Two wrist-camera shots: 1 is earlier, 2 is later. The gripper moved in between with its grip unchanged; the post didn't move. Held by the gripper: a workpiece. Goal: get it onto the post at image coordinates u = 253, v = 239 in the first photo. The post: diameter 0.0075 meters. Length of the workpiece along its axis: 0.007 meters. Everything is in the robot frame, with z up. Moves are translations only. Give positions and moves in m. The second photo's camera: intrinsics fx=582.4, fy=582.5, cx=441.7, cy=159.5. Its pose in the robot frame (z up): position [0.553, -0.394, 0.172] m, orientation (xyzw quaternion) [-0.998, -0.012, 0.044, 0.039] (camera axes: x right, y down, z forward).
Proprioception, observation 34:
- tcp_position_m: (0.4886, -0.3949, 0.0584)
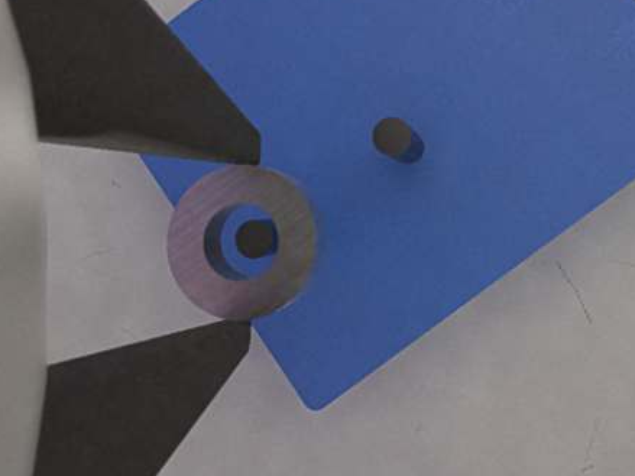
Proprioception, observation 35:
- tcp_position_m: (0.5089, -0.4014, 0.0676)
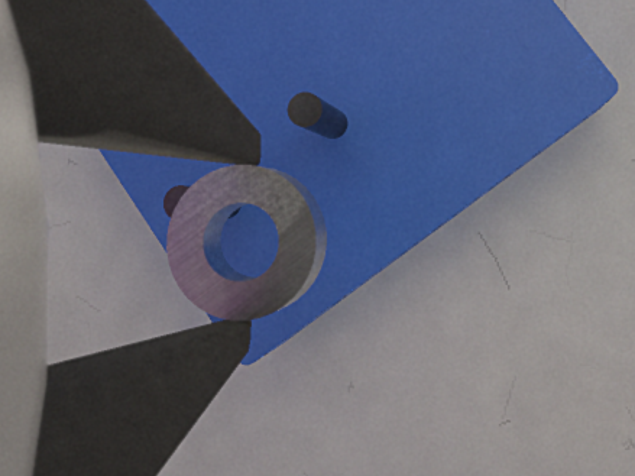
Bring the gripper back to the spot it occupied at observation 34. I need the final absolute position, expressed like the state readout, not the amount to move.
(0.4886, -0.3949, 0.0584)
